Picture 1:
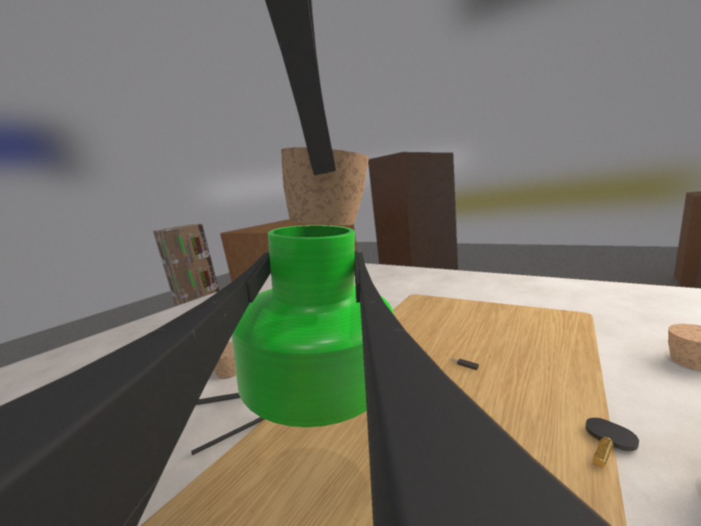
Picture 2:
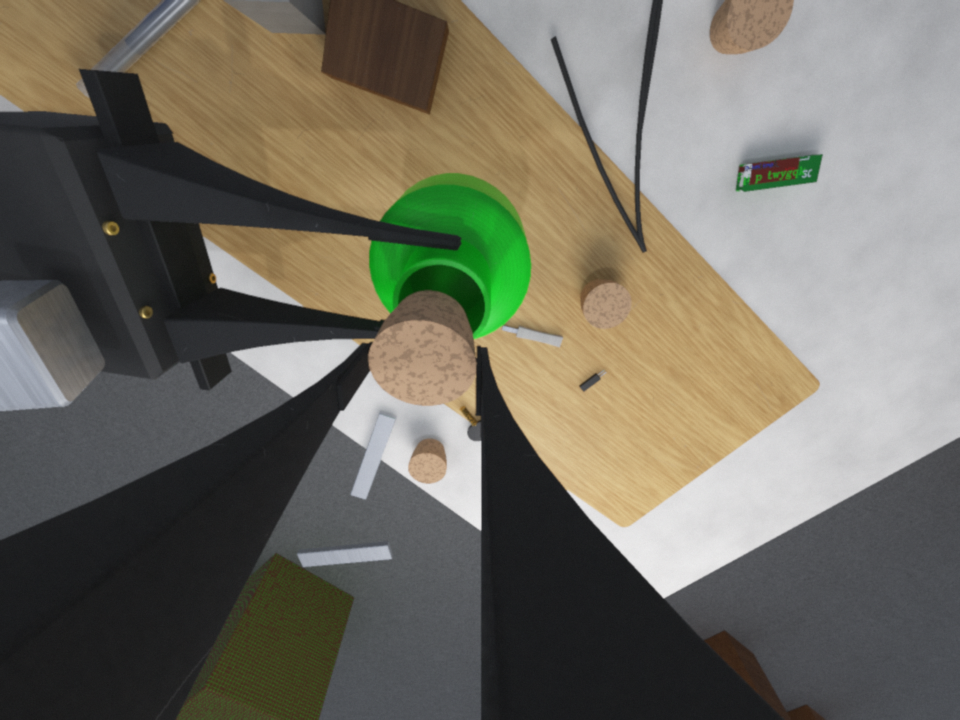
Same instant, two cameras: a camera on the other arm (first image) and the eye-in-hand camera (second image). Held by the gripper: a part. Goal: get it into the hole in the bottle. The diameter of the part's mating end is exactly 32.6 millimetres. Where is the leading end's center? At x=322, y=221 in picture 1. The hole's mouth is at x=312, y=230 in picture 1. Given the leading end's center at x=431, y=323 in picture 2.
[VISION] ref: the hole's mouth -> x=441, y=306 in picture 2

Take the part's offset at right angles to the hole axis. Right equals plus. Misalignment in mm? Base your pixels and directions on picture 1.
4.5 mm
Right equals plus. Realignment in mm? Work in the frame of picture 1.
-4.5 mm
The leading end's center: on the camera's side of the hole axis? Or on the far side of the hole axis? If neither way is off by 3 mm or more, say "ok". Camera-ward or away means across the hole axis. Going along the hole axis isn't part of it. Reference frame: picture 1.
camera's side
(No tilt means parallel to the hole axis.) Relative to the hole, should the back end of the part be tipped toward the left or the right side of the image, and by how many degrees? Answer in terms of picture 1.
Toward the left side, 4 degrees
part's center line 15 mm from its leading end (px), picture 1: x=324, y=184
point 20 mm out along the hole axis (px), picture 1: x=310, y=183
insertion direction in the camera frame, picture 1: [0.00, 0.97, 0.26]
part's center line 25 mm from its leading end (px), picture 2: x=423, y=364
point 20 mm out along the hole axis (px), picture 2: x=435, y=332
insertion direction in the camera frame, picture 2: [0.03, -0.54, 0.84]
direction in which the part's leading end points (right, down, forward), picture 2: [0.01, -0.60, 0.80]
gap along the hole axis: 4.6 mm
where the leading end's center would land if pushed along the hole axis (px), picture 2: x=432, y=317
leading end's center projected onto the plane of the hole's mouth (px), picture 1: x=322, y=231
